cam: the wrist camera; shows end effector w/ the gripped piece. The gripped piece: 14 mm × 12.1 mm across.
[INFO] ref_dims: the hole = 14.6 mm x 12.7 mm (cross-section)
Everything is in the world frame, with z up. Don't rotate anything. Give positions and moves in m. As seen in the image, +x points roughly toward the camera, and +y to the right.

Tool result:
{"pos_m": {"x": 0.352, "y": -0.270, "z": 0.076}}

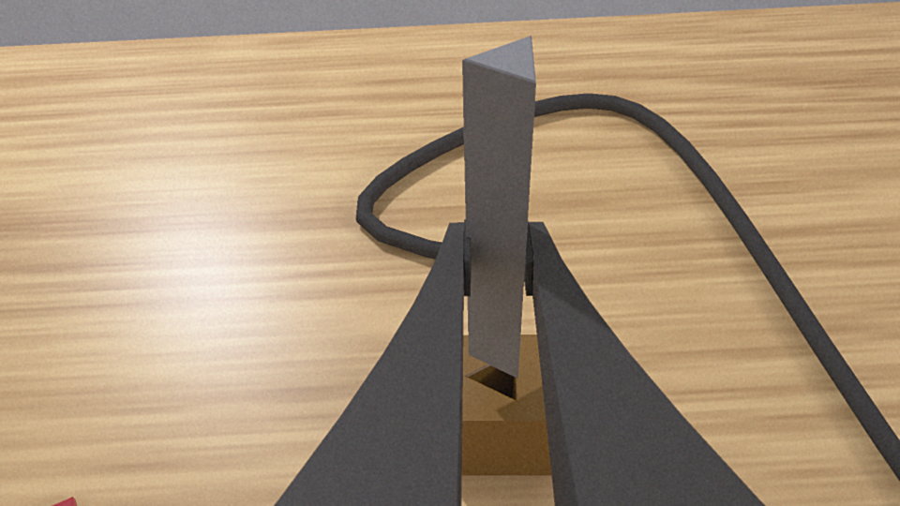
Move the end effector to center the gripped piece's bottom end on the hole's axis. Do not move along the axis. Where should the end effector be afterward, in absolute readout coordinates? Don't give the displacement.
{"x": 0.352, "y": -0.270, "z": 0.076}
